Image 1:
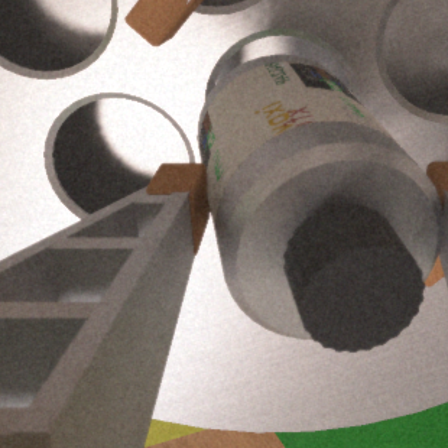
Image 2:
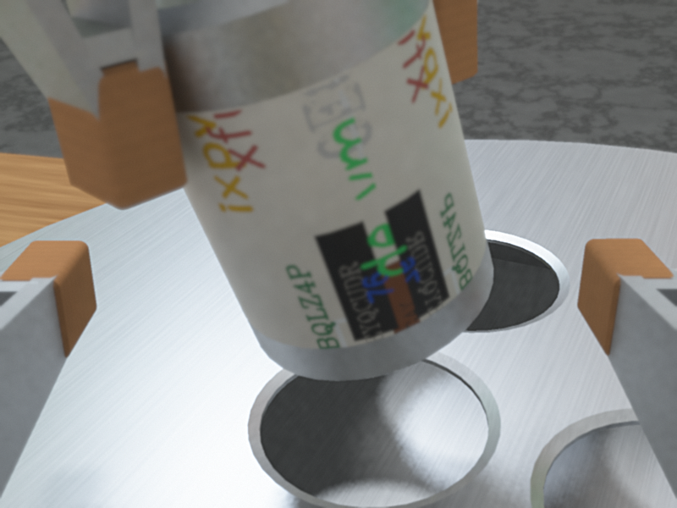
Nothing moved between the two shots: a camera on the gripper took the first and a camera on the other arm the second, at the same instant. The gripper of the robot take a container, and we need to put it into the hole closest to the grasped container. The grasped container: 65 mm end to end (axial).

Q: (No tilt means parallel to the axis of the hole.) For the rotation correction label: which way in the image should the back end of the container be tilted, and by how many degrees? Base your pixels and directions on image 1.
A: Left, 14.7°

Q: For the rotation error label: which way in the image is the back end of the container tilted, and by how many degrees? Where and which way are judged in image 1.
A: Right, 14.7°

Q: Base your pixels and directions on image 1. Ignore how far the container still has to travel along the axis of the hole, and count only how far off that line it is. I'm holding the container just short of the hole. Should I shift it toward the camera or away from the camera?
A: I should shift it away from the camera.

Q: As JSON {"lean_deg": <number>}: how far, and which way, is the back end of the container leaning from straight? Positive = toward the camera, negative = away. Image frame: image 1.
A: {"lean_deg": -2.0}

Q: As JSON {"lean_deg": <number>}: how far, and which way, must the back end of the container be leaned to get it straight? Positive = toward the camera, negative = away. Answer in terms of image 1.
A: {"lean_deg": 2.0}
